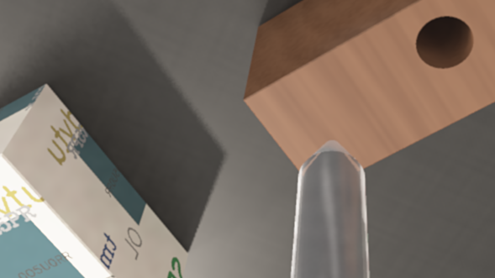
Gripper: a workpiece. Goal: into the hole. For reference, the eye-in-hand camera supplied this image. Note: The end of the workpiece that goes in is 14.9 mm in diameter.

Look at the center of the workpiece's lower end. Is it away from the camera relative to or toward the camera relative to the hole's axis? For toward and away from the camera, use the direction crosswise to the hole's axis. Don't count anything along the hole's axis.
Away
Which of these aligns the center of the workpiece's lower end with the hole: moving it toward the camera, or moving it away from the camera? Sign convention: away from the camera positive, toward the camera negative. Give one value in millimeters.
-6.6
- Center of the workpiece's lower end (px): (332, 146)
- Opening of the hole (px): (444, 42)
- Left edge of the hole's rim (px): (415, 46)
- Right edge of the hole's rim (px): (473, 39)
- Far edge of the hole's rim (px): (446, 68)
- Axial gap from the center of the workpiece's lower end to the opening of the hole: 35.2 mm
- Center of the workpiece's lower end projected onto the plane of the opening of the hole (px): (333, 78)
